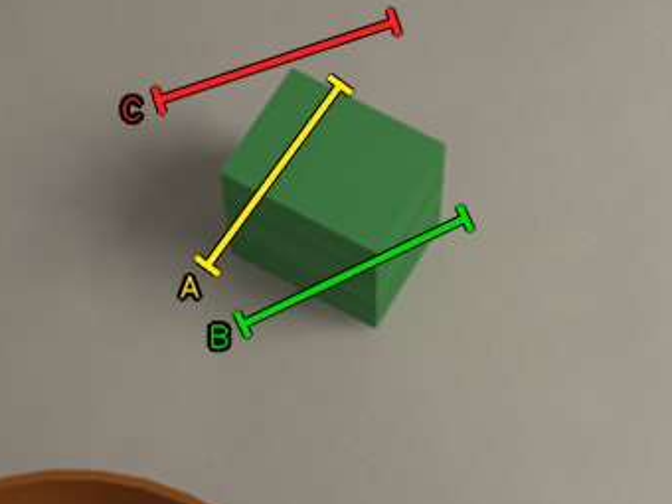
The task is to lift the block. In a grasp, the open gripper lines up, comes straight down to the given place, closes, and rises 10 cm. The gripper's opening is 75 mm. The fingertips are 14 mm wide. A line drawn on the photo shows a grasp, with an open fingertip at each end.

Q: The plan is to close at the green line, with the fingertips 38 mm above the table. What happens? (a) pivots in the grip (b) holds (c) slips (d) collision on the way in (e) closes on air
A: c
